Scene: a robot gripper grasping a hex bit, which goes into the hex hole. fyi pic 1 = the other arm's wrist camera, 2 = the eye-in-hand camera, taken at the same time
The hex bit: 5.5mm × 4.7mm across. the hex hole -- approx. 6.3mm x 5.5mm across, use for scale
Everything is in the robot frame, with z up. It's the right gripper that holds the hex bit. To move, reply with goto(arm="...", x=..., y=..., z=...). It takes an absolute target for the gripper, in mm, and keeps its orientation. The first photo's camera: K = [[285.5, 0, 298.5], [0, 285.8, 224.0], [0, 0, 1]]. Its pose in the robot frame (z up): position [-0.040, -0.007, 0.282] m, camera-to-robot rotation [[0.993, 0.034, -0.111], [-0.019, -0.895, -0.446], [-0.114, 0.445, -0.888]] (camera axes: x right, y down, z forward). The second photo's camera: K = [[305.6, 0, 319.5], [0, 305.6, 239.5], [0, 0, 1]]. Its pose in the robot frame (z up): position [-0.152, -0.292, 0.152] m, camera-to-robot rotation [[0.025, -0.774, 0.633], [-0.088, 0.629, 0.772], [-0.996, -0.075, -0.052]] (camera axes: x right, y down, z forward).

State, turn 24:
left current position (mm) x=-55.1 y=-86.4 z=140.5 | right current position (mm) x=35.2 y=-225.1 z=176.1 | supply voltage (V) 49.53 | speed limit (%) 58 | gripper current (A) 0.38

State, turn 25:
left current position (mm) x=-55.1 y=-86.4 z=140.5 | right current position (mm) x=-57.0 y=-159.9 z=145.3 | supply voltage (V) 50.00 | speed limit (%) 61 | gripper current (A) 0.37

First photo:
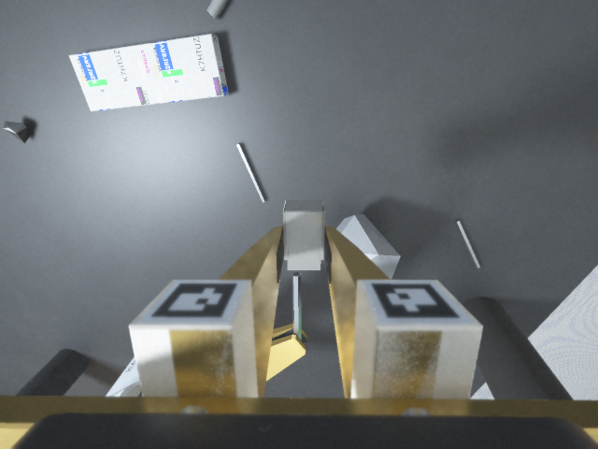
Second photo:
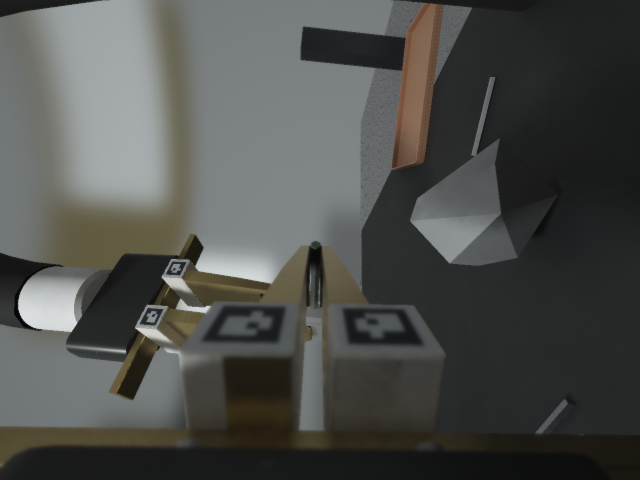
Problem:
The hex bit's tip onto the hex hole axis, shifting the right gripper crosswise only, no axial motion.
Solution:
goto(arm="right", x=-52.5, y=-160.0, z=144.7)

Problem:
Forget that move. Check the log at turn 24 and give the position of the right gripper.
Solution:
x=35.2 y=-225.1 z=176.1

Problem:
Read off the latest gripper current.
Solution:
0.37 A
